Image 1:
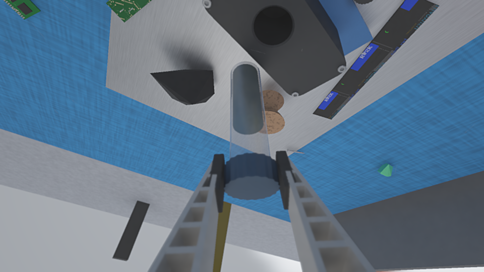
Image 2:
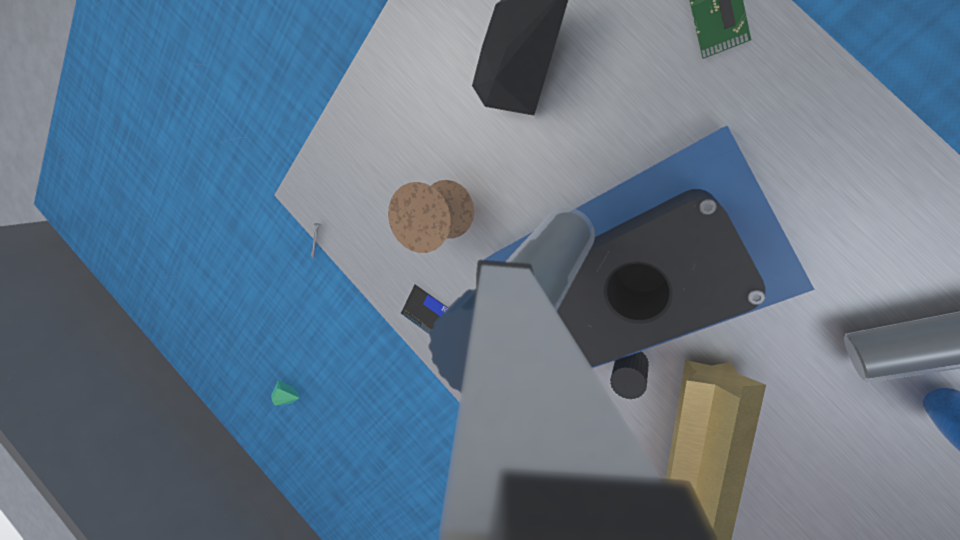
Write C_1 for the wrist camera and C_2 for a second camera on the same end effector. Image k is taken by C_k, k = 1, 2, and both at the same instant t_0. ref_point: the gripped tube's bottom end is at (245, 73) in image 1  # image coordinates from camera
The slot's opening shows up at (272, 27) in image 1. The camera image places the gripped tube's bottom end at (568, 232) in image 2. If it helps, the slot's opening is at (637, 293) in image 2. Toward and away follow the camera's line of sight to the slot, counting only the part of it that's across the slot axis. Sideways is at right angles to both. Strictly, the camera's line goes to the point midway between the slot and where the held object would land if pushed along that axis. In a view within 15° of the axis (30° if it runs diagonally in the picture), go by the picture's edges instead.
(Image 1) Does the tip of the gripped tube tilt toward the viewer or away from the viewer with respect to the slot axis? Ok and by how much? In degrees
away, 1 deg
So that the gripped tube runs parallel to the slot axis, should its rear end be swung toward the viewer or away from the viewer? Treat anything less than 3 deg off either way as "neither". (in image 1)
neither
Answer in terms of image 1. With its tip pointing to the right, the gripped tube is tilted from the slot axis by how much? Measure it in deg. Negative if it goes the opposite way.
-9
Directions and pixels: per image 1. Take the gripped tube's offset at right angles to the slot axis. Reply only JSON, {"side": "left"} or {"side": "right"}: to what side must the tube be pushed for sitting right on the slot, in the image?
{"side": "right"}
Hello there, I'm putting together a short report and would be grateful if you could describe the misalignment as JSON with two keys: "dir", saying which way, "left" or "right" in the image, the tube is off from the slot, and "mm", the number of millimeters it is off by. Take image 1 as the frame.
{"dir": "left", "mm": 16.5}
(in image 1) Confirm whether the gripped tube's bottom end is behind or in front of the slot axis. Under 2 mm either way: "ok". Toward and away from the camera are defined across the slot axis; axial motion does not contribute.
behind
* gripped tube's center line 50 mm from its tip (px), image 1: (247, 114)
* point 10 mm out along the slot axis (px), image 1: (272, 34)
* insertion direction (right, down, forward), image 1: [0.13, -0.79, 0.60]
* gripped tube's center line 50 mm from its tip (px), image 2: (539, 273)
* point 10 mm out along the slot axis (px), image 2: (635, 299)
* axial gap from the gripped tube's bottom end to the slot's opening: 3.9 mm
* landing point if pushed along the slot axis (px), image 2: (569, 231)
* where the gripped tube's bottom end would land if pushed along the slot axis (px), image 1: (245, 70)
